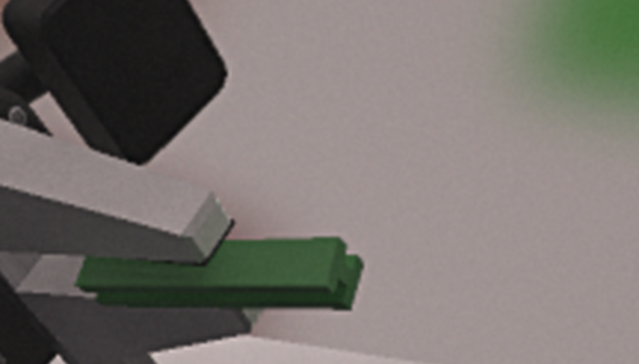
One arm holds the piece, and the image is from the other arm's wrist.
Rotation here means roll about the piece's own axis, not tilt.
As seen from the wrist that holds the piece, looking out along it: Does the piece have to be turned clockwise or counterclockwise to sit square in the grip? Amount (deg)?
Counterclockwise, 14°
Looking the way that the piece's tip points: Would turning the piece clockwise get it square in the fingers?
No
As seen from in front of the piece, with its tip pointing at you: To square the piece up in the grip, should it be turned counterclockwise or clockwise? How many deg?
Clockwise, 14°
